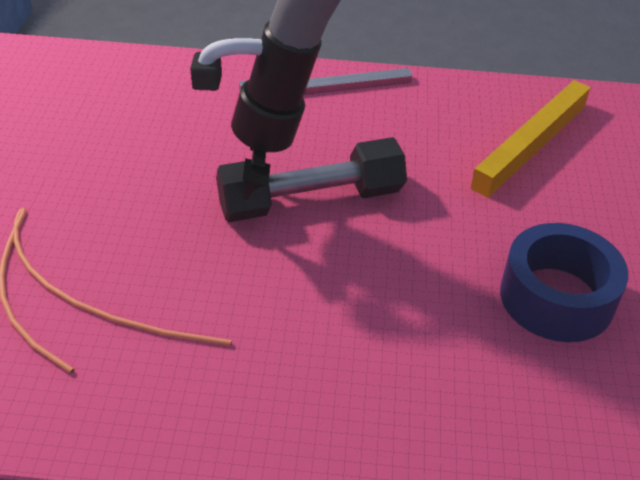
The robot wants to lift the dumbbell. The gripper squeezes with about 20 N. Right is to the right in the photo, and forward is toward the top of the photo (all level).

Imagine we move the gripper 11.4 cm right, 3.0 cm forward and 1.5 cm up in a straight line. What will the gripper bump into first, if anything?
Nothing
